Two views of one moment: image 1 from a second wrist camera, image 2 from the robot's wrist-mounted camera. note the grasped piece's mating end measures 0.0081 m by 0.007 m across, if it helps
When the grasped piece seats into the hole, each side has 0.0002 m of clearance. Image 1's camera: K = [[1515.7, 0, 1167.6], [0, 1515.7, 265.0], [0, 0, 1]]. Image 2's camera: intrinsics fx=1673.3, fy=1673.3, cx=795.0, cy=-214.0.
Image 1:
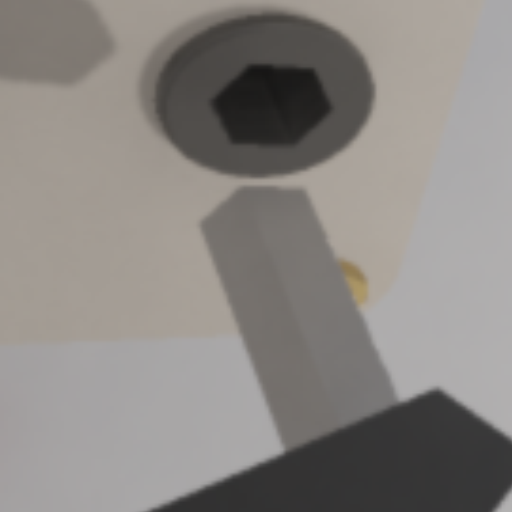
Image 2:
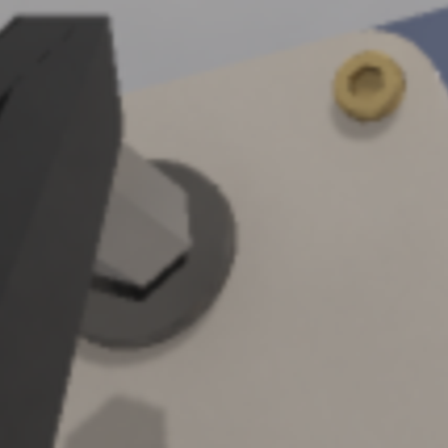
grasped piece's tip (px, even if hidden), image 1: [260, 220]
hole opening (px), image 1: [272, 106]
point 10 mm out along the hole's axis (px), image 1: [308, 187]
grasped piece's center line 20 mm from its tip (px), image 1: [338, 409]
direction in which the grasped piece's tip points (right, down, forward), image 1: [-0.57, -0.64, 0.52]
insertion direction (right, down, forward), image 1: [-0.56, -0.65, 0.52]
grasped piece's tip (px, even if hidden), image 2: [141, 233]
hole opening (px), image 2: [136, 248]
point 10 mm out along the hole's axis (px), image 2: [88, 214]
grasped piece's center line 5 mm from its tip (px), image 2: [115, 215]
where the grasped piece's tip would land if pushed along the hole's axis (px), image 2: [184, 265]
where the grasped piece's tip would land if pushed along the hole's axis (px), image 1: [228, 140]
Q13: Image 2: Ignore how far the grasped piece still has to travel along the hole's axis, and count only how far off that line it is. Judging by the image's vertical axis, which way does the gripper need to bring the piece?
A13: Up
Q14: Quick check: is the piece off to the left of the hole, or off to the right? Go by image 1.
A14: It's off to the left.
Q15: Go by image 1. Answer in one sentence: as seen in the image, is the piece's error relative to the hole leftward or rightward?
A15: Its error is leftward.
